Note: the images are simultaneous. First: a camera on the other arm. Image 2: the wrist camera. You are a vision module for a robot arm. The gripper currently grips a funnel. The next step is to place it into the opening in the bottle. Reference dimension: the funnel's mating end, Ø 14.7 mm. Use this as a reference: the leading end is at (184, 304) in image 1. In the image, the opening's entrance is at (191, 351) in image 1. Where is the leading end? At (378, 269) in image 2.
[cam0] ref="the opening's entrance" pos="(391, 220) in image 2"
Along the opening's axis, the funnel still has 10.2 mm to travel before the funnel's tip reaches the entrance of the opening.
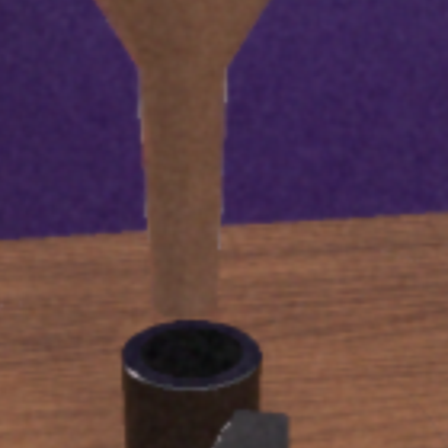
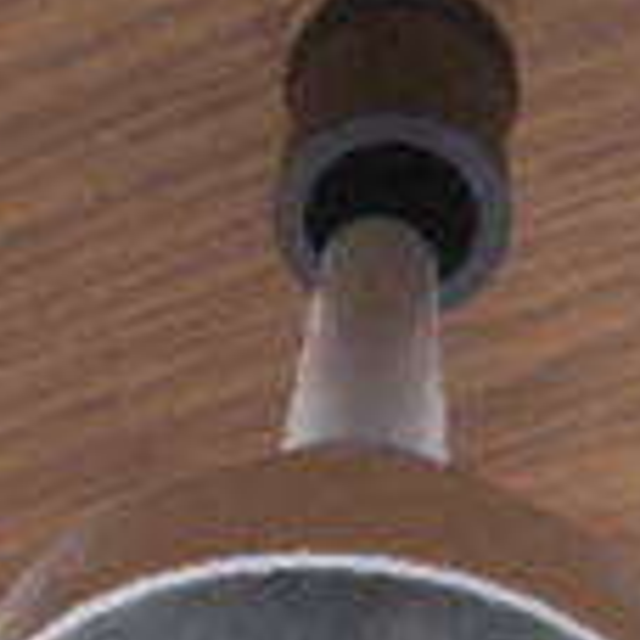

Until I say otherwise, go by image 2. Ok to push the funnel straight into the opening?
Yes. It's lined up and straight, so guide it straight in.
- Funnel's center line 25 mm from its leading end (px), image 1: (183, 172)
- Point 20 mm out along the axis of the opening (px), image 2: (384, 308)
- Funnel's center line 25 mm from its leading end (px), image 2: (368, 394)
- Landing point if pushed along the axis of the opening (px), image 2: (382, 226)
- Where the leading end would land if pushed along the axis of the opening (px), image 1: (185, 353)
